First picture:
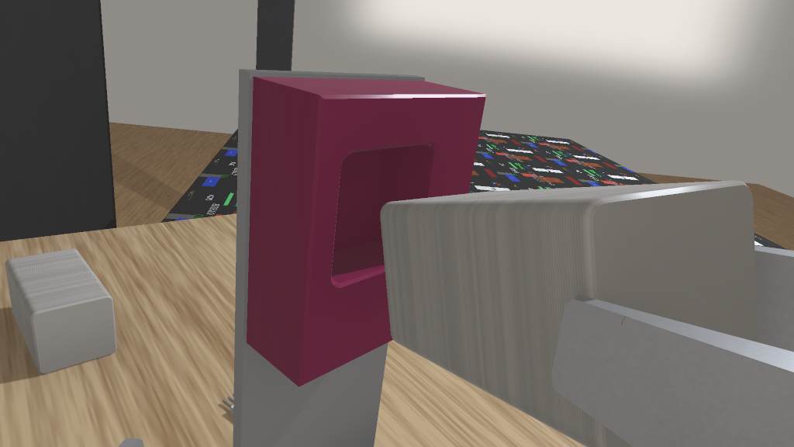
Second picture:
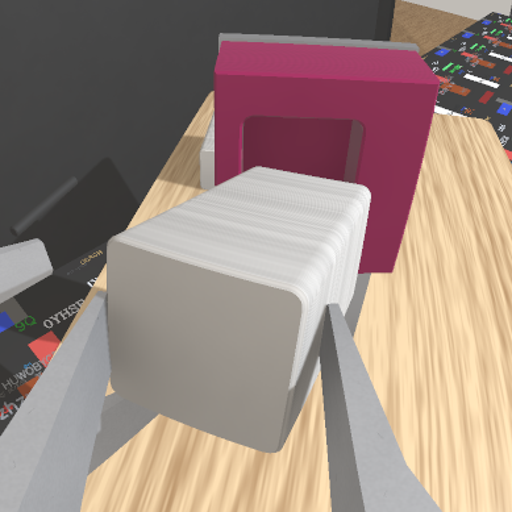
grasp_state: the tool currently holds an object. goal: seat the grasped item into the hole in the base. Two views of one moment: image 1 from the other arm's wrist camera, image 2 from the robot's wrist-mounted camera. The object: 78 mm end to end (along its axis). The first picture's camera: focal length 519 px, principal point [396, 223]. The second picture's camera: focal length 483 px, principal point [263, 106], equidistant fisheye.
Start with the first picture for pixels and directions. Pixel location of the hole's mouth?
[387, 212]
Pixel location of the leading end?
[446, 264]
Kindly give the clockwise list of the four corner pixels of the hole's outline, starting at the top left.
[344, 154], [438, 143], [420, 257], [332, 288]
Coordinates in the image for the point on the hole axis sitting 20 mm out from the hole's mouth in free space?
[434, 233]
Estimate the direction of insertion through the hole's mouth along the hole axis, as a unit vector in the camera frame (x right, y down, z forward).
[-0.73, -0.33, 0.61]
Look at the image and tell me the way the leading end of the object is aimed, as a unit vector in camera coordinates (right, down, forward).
[-0.43, -0.03, 0.90]
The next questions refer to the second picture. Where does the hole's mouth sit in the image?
[299, 171]
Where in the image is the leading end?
[302, 234]
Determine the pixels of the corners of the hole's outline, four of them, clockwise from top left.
[242, 117], [365, 121], [348, 217], [240, 214]
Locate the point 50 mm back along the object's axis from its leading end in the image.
[245, 297]
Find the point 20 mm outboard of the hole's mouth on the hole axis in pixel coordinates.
[303, 204]
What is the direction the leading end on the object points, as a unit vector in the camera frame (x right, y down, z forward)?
[0.34, -0.07, 0.94]
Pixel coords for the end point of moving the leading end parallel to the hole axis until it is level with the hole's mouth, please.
[297, 188]
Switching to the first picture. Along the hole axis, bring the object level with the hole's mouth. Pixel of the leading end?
[384, 234]
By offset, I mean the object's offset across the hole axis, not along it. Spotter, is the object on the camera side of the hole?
No
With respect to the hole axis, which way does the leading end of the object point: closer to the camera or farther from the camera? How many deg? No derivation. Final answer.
Farther, 29°
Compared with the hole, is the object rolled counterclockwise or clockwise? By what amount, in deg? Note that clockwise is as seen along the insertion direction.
0°
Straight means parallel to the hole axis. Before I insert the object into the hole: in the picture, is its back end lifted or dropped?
Lifted
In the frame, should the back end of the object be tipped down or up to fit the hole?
down
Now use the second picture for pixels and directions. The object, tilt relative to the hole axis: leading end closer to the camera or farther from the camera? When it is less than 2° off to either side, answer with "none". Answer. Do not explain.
Farther
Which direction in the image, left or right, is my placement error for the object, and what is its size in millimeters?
Left, 1.4 mm
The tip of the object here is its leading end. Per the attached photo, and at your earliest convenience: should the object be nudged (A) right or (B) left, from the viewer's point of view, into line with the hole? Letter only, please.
A
